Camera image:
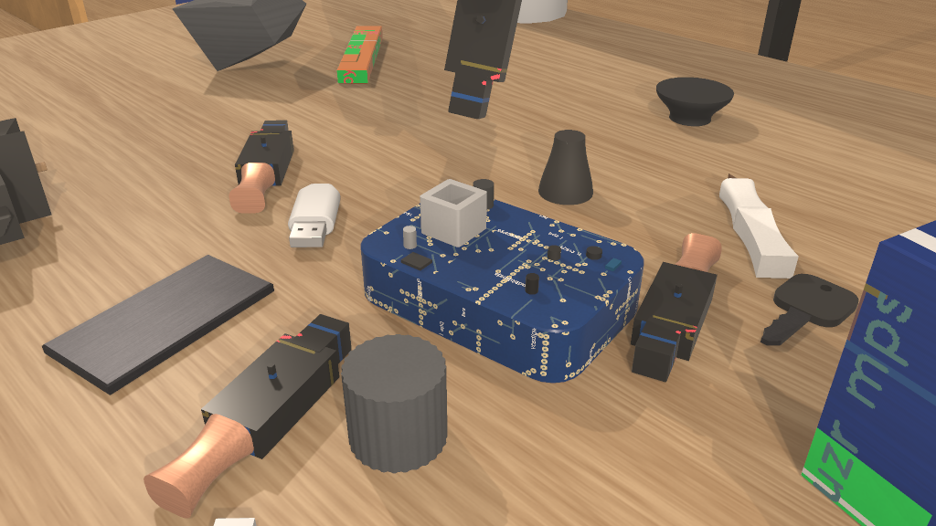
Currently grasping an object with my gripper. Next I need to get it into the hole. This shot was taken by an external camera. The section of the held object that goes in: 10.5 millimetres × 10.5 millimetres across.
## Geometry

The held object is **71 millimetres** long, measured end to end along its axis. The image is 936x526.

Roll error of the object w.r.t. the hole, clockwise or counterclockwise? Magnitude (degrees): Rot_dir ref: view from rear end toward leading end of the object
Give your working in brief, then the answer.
Across its leading end, its midline runs from x=452, y=111 to x=481, y=118
Matched to the hole, that would run from x=454, y=111 to x=479, y=118
So it's rolled about 21° counterclockwise
Final answer: 21° counterclockwise
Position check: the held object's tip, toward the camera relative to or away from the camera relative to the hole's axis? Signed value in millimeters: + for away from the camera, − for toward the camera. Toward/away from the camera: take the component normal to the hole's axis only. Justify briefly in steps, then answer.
Leading end at x=466, y=115, hole at x=453, y=194
Gap along the axis ≈ 22.4 mm
Pushed straight in, it lands at x=466, y=176
Its miss has a component of 17.6 px away from the camera
Scale that way ≈ 1.35 px/mm
Offset = 17.6 / 1.35 = 13.0 mm
Final answer: +13.0
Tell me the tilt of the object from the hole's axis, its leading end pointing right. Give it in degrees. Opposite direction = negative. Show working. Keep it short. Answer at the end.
Leading end at x=466, y=115
30 mm back along its center line: x=485, y=21
If it were straight, that would be at x=467, y=23
The difference has a component of 19.3 px right
At about 3.2 px/mm, that's 19.3 / 3.2 = 6.0 mm
Its rear end leans asin(6.0 / 30) = 12° that way, so its leading end points left
Final answer: -12
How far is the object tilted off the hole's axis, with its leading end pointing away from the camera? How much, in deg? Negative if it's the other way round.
-16
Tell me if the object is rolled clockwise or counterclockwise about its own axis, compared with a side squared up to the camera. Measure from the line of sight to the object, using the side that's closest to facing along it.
clockwise
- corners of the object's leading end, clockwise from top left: x=448, y=112, x=456, y=111, x=484, y=117, x=478, y=119
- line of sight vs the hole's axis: 62°
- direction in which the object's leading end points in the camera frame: [-0.20, 0.94, 0.28]
